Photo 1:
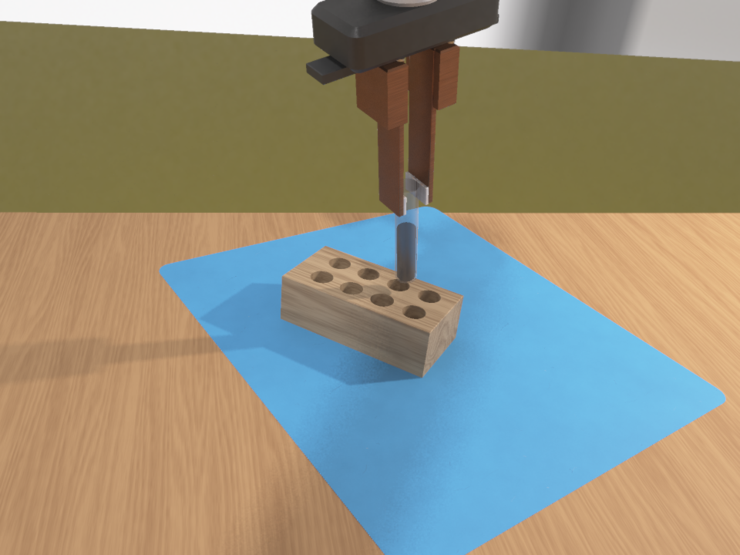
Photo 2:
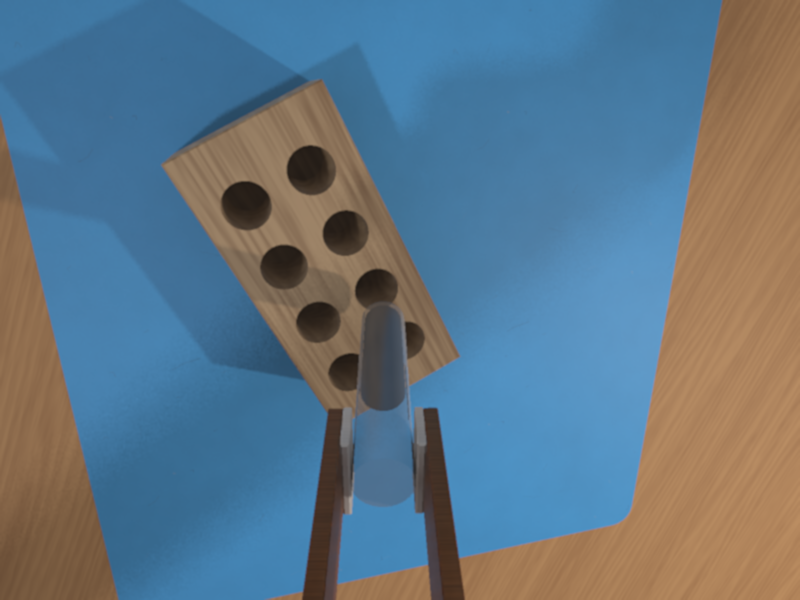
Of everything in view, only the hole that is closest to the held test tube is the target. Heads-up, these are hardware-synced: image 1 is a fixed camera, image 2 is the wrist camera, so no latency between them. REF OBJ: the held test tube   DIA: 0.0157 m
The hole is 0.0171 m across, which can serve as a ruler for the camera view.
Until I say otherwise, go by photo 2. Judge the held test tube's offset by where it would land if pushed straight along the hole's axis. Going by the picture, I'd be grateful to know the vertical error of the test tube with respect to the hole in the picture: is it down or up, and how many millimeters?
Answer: Down, 7.5 mm
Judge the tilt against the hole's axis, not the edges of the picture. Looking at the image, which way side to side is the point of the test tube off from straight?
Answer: Right
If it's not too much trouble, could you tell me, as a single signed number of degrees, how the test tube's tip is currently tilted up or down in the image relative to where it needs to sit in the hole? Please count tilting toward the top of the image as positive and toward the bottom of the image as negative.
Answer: +6°
